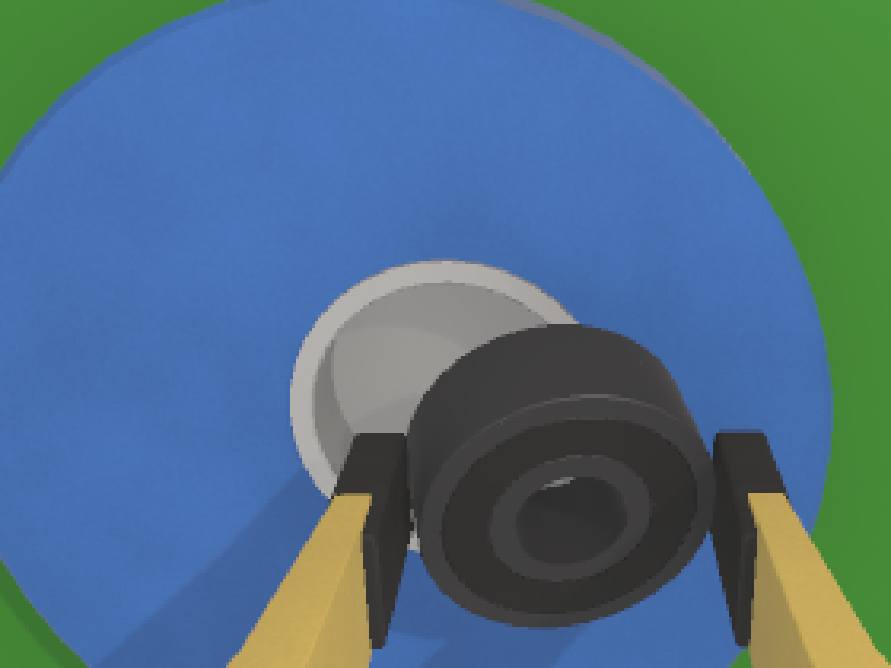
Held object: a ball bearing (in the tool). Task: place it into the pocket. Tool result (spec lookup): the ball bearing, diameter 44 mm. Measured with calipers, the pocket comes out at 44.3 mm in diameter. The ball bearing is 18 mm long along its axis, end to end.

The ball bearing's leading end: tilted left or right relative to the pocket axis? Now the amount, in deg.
left, 13°
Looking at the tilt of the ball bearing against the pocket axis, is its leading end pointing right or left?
left
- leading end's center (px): (547, 446)
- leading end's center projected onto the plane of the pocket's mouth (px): (548, 422)
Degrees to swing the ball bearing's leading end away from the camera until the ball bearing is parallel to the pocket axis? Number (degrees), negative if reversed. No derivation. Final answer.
12
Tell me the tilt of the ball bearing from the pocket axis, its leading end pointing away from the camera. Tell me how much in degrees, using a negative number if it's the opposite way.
-12
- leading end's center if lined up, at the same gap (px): (445, 441)
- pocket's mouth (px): (451, 417)
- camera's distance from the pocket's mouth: 19.3 cm
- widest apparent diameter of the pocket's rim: 276 px
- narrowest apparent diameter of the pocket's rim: 250 px
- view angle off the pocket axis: 24°
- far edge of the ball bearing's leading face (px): (524, 551)
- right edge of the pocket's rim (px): (586, 435)
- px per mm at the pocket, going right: 6.2
